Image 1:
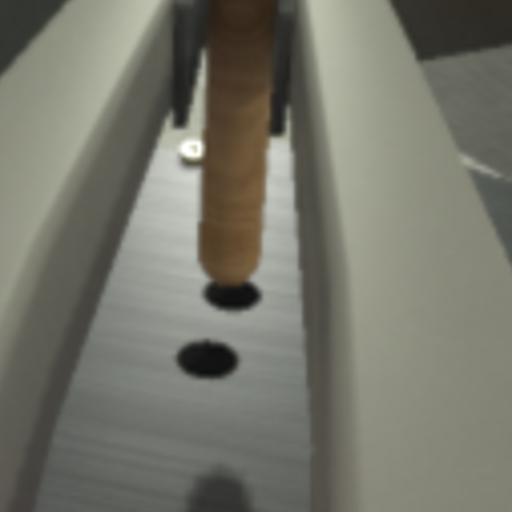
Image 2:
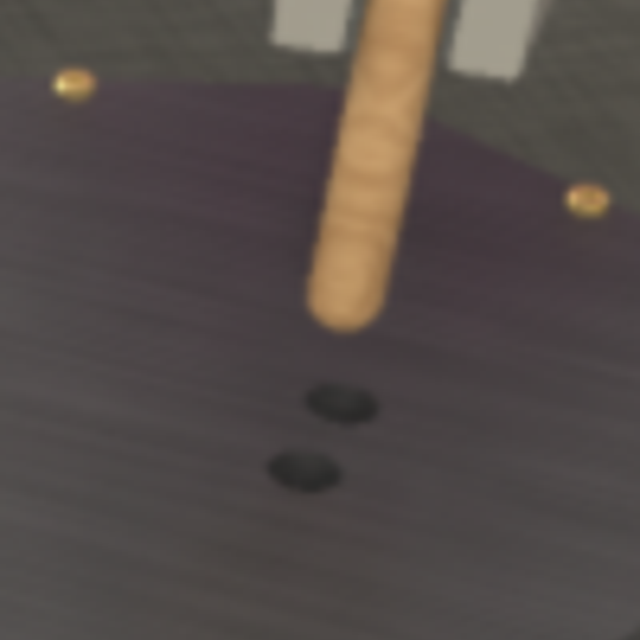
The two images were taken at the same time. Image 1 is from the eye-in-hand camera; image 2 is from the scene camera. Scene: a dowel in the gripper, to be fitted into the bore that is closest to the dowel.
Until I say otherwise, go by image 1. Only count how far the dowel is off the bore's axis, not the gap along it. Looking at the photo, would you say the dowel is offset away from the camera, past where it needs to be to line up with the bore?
Yes
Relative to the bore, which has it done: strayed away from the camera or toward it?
away
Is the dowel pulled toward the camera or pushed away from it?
pushed
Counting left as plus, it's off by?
-2 mm
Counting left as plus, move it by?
2 mm
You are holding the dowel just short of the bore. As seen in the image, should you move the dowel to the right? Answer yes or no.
No
